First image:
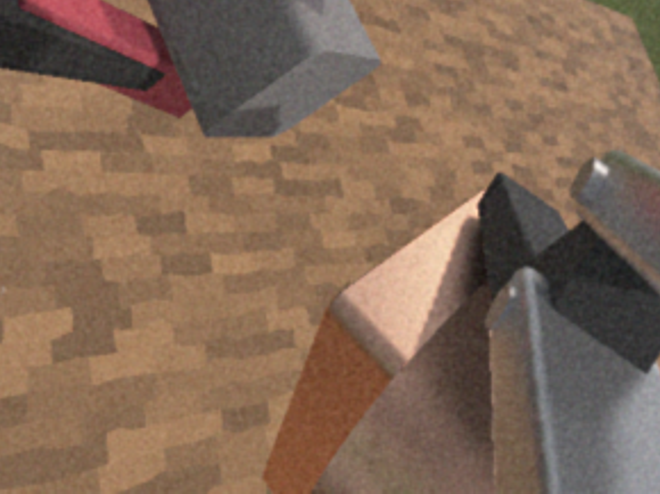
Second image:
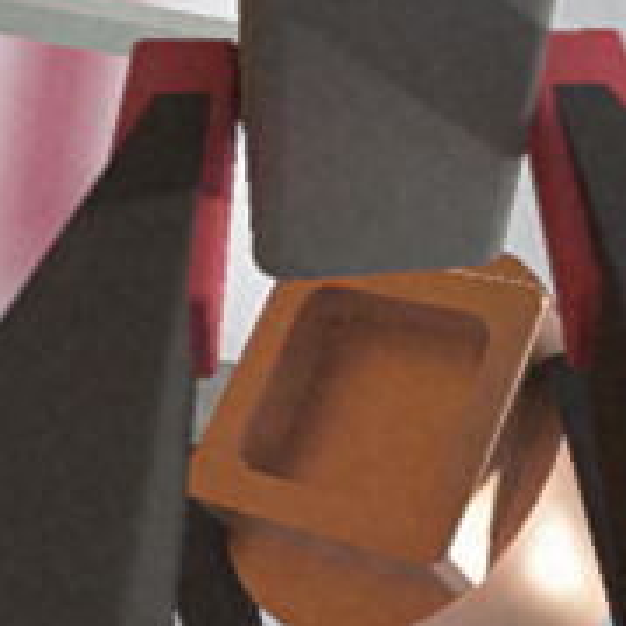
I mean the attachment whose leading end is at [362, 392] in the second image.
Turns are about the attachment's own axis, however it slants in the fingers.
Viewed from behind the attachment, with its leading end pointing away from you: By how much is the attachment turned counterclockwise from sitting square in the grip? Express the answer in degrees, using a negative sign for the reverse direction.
29

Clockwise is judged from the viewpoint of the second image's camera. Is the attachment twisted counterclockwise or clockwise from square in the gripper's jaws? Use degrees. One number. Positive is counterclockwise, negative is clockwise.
-29
